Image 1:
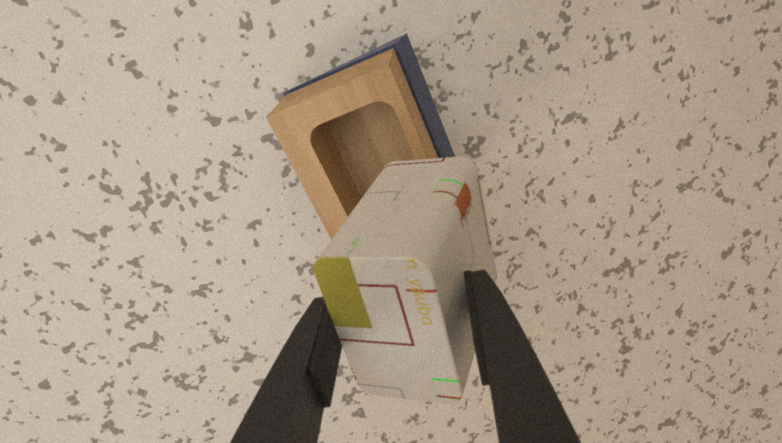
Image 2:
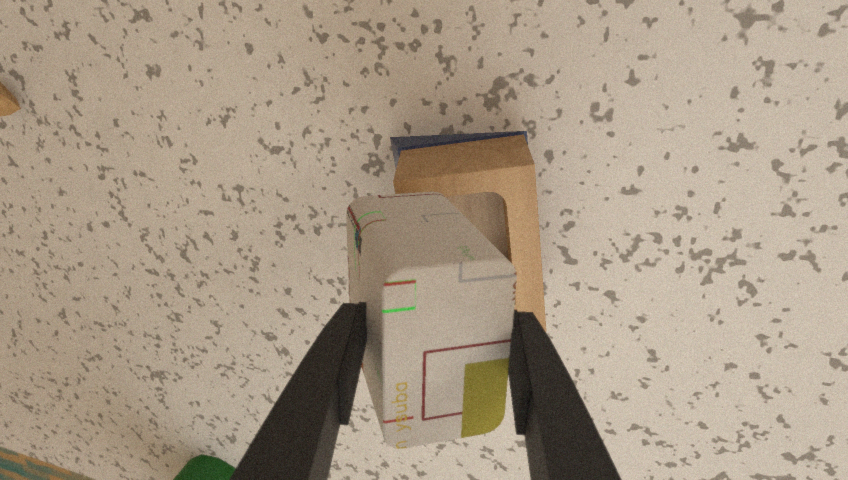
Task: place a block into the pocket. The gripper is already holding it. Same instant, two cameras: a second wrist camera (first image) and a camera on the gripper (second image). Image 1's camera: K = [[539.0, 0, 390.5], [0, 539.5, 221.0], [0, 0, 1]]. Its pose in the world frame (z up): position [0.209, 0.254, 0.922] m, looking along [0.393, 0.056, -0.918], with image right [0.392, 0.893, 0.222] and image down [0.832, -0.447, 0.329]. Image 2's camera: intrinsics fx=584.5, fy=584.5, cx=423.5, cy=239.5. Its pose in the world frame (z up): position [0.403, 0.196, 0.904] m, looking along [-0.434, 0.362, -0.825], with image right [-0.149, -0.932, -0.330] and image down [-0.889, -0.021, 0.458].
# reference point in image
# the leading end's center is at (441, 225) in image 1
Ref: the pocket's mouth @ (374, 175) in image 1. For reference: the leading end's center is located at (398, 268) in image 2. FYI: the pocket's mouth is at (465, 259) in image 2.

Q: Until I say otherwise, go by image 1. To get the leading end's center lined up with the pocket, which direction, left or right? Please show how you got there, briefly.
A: Leading end at (441, 225), pocket at (374, 175)
Gap along the axis ≈ 33.8 mm
Pushed straight in, it lands at (438, 191)
Its miss has a component of 64.8 px right
Scale that way ≈ 2.25 px/mm
Offset = 64.8 / 2.25 = 28.8 mm
Answer: left

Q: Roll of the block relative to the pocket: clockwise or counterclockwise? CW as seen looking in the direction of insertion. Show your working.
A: Across its leading end, its midline runs from (398, 226) to (487, 224)
Matched to the pocket, that would run from (401, 232) to (485, 217)
So it's rolled about 10° clockwise
Answer: clockwise

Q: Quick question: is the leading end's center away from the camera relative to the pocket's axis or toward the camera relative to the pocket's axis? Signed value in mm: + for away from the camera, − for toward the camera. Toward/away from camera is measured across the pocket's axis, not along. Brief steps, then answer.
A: Image 1: leading end at (441, 225), pocket at (374, 175)
Image 2: leading end at (398, 268), pocket at (465, 259)
Let g be the gap along the axis, d the offset away from image 1's camera, and s the offset to the right in image 1
s ≈ 28.9 mm
In image 1 it looks 13.8 mm out along the axis: 0.37 g + 0.92 d - 0.15 s = 13.8
In image 2 it looks 2.3 mm out along the axis: 0.48 g - 0.83 d - 0.3 s = 2.3
Solving: g = 33.6 mm, d = 6.2 mm
Answer: 6.2

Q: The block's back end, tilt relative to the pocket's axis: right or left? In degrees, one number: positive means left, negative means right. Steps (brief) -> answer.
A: Leading end at (441, 225)
50 mm back along its center line: (400, 311)
If it were straight, that would be at (447, 298)
The difference has a component of 45.2 px left
At about 3.19 px/mm, that's 45.2 / 3.19 = 14.2 mm
Its back end leans asin(14.2 / 50) = 16° that way, so its leading end points right
Answer: 16

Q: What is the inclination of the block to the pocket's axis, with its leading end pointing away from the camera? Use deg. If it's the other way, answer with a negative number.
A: -9

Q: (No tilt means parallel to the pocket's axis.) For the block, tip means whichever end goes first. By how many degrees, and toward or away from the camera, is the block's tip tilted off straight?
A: 9 degrees, toward the camera.
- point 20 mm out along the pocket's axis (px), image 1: (370, 193)
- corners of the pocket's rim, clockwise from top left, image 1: (304, 130), (388, 95), (440, 217), (362, 245)
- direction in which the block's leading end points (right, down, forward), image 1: [0.33, -0.54, 0.77]
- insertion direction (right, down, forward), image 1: [0.05, -0.44, 0.89]
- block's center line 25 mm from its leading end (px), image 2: (415, 299)
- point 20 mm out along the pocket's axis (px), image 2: (466, 283)
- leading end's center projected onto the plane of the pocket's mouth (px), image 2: (405, 229)
